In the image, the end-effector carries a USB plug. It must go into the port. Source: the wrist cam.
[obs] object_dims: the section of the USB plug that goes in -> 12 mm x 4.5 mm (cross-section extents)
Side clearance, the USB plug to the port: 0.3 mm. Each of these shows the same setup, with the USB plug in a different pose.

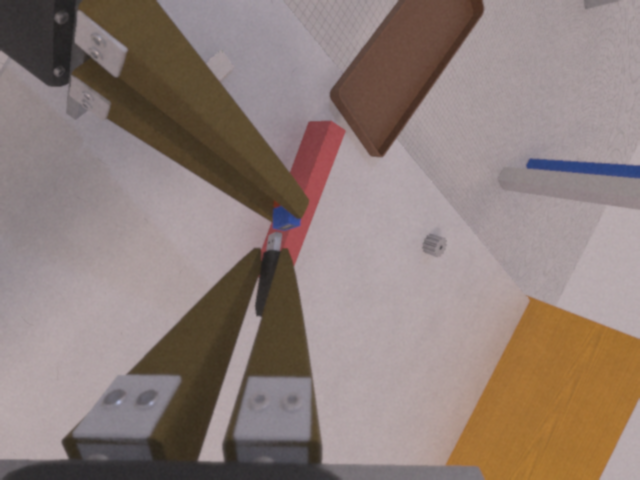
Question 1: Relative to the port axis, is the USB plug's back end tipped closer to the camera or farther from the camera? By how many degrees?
closer, 1°

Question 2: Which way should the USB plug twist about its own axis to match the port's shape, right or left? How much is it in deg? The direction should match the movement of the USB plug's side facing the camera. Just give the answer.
right, 10°

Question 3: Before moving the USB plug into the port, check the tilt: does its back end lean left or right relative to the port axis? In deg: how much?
left, 5°

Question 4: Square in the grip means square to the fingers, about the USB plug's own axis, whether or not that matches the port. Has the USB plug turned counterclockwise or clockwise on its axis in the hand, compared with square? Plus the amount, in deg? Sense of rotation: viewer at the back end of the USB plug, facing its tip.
clockwise, 31°

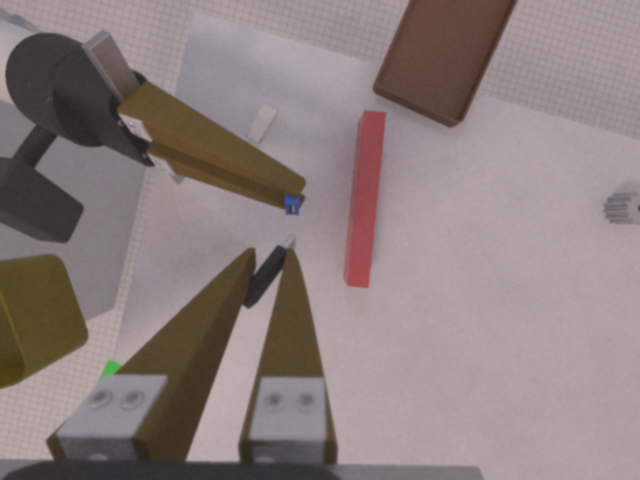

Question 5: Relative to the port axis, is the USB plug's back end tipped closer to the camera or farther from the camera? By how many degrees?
closer, 8°

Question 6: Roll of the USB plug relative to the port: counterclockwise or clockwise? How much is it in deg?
counterclockwise, 3°

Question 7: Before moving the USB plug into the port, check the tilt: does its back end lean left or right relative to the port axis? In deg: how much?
left, 31°

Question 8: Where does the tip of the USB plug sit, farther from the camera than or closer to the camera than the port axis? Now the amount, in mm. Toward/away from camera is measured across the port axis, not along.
farther, 2 mm

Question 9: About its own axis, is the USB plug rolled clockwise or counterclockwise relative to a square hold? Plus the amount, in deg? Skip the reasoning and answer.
clockwise, 3°

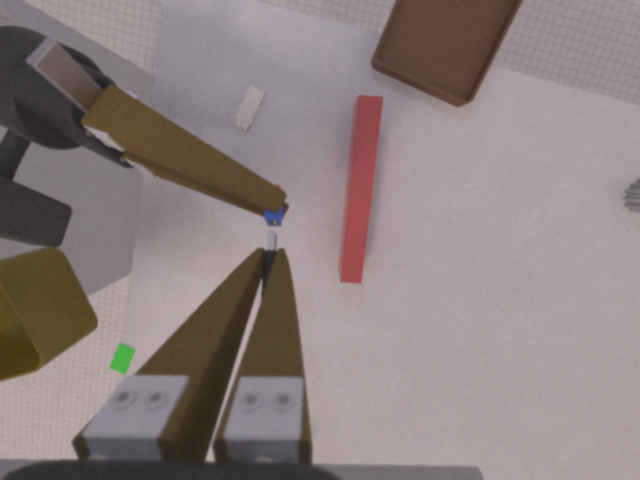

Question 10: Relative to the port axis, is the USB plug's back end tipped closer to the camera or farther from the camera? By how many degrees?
0°

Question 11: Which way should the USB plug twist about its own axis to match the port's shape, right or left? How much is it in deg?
0°

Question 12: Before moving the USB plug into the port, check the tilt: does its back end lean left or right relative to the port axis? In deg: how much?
0°

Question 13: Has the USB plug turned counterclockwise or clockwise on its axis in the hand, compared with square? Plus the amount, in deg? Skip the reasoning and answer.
0°

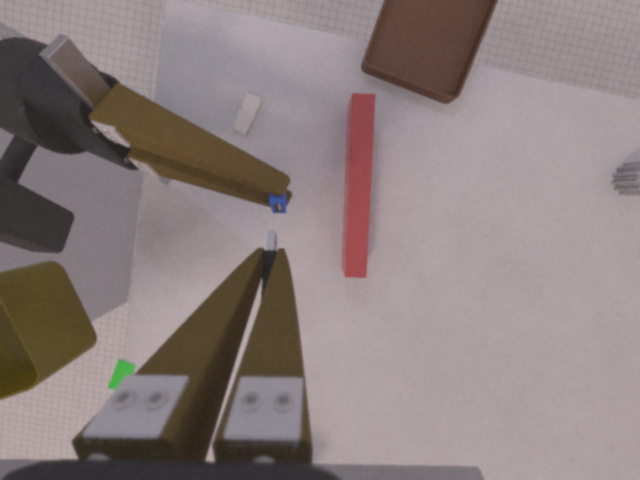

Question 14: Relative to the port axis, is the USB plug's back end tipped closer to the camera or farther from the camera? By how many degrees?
farther, 5°

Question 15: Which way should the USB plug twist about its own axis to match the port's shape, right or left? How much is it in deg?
0°

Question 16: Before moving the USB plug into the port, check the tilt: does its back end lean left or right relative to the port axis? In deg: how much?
left, 2°

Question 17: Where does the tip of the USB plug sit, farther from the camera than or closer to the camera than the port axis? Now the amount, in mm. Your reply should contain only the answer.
farther, 2 mm

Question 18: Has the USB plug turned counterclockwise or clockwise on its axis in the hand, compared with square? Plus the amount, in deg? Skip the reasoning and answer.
0°

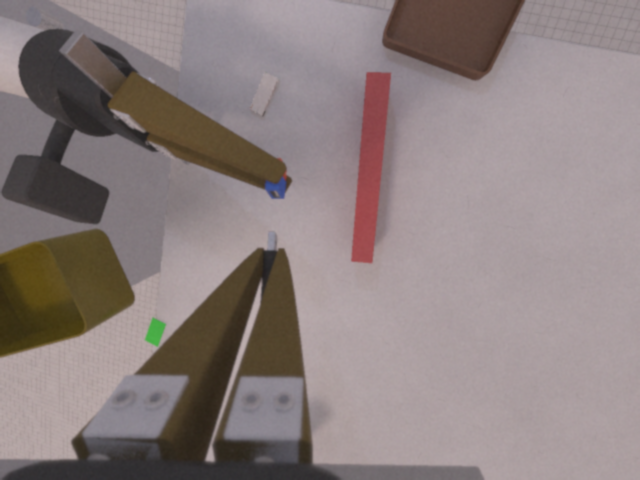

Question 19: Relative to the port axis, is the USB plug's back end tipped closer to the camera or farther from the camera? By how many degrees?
0°

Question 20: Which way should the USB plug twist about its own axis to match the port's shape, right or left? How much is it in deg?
left, 7°

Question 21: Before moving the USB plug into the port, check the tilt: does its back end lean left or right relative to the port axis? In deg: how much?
right, 1°

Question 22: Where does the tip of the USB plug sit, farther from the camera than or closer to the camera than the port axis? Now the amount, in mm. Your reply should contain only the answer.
closer, 5 mm

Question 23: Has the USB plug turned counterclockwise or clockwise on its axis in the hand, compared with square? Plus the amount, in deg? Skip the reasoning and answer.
0°

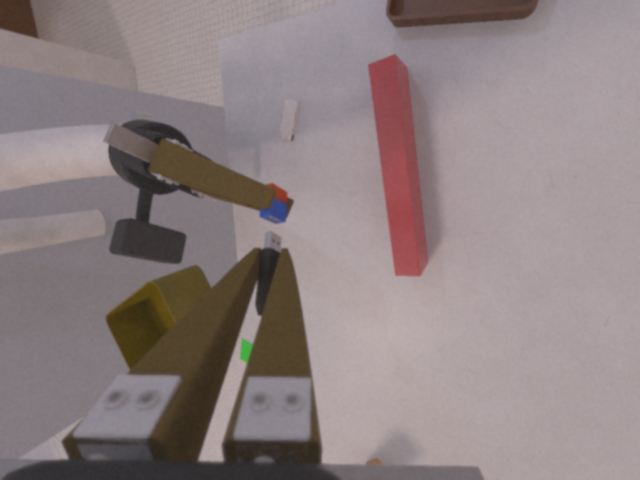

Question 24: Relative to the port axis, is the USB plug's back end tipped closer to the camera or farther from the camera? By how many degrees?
closer, 8°

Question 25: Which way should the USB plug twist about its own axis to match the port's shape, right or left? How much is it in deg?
left, 2°

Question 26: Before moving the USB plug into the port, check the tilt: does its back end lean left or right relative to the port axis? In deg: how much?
left, 1°

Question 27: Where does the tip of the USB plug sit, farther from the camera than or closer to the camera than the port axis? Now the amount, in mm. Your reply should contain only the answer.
closer, 4 mm

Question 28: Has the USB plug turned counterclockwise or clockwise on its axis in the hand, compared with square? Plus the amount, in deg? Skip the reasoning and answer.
counterclockwise, 30°

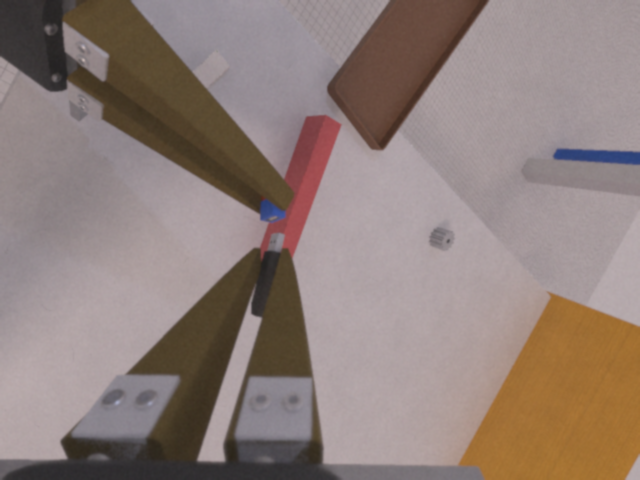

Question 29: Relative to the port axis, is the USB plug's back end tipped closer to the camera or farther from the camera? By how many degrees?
farther, 3°

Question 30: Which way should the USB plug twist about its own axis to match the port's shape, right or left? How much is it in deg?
right, 6°

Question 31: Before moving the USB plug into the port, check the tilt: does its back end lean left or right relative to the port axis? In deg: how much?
left, 10°

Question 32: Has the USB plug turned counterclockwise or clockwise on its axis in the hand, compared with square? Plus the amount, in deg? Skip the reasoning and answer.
clockwise, 31°

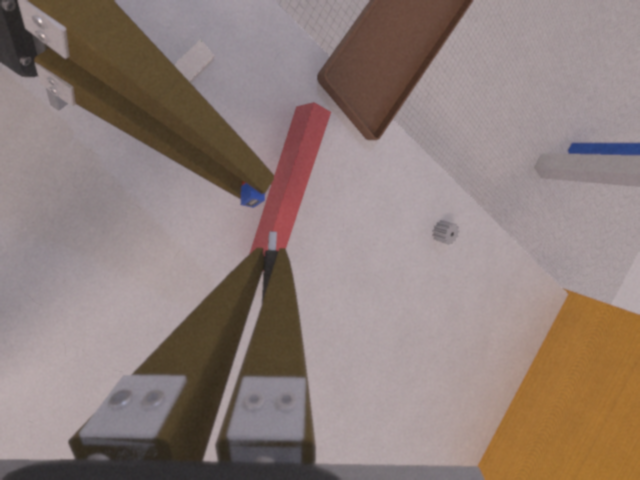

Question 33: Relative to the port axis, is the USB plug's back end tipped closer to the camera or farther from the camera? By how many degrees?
0°

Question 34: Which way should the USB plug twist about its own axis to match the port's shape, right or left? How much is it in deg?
right, 24°

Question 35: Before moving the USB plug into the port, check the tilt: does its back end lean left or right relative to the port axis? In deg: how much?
0°

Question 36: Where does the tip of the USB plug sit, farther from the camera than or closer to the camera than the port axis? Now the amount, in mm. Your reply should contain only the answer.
farther, 6 mm

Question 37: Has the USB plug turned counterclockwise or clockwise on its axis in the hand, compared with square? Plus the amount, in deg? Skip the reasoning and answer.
clockwise, 11°
